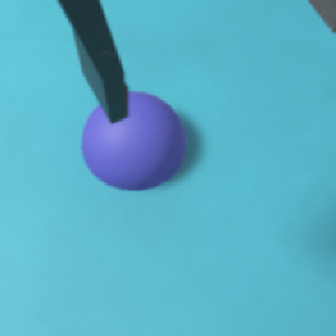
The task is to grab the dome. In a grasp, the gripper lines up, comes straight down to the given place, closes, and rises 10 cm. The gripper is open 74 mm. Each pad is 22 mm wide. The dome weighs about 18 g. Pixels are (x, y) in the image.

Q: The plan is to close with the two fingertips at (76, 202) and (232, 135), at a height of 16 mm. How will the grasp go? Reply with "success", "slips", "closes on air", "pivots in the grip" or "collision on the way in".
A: slips
